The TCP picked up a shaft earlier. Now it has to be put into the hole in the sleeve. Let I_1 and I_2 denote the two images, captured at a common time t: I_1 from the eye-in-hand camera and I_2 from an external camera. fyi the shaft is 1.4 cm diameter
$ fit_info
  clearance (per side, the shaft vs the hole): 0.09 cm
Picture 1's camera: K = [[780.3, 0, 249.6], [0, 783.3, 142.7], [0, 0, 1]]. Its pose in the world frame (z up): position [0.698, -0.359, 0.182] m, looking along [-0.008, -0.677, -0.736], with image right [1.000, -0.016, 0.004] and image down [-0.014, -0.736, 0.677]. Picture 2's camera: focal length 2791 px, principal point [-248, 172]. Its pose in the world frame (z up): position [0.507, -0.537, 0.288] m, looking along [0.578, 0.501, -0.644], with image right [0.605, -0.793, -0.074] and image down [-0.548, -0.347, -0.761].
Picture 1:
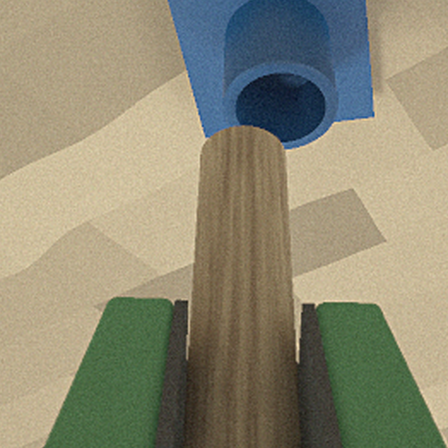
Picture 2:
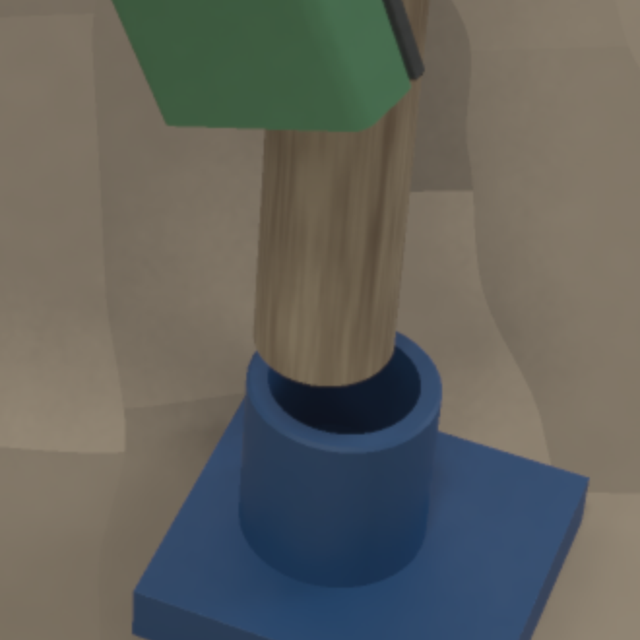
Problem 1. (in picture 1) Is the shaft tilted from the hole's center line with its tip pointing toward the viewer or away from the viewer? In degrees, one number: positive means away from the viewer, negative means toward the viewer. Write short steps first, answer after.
If it were straight, the shaft would be seen about 44° from end-on
It's seen about 44° from end-on
Its back end leans 44 - 44 = 0°
So: 0
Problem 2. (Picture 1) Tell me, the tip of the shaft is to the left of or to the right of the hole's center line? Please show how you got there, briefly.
Tip at [243, 158], hole at [280, 109]
Gap along the axis ≈ 11.7 mm
Pushed straight in, it lands at [243, 111]
Its miss has a component of 37.2 px to the left
Scale that way ≈ 5.73 px/mm
Offset = 37.2 / 5.73 = 6.5 mm
So: left
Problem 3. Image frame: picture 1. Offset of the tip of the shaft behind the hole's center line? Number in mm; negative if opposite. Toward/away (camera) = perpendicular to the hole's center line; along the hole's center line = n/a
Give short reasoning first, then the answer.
Picture 1: tip at [243, 158], hole at [280, 109]
Picture 2: tip at [323, 337], hole at [343, 380]
Let g be the gap along the axis, d the offset away from picture 1's camera, and s the offset to the right in picture 1
s ≈ -6.5 mm
In picture 1 it looks 7.6 mm out along the axis: 0.65 g + 0.76 d + 0.03 s = 7.6
In picture 2 it looks 4.2 mm out along the axis: 0.71 g - 0.29 d + 0.64 s = 4.2
Solving: g = 11.8 mm, d = 0.1 mm
So: 0.1
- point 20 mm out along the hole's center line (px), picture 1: [284, 192]
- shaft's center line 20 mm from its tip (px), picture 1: [242, 253]
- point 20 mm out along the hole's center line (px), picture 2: [356, 238]
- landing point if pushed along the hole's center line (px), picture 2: [317, 419]
